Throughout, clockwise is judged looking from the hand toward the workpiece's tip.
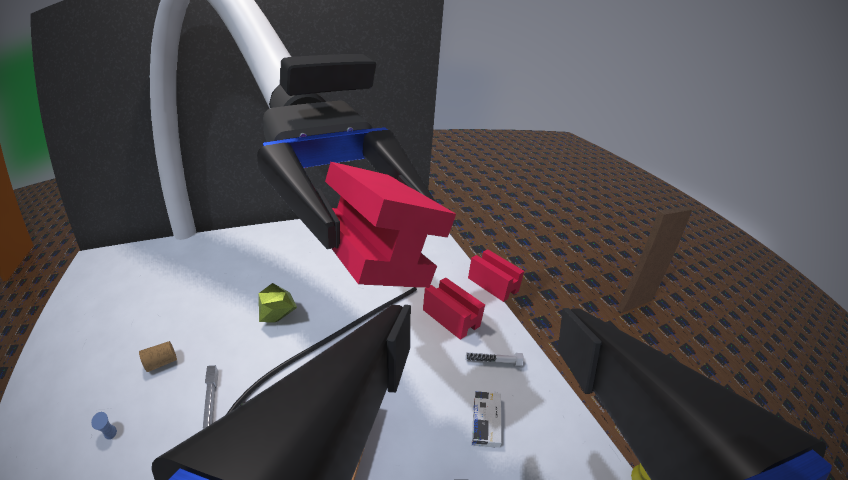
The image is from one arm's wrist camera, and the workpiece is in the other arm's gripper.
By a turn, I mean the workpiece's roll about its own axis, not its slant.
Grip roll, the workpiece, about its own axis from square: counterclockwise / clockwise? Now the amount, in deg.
counterclockwise, 20°
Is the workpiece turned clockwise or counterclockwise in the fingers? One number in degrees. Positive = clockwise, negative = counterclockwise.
-20
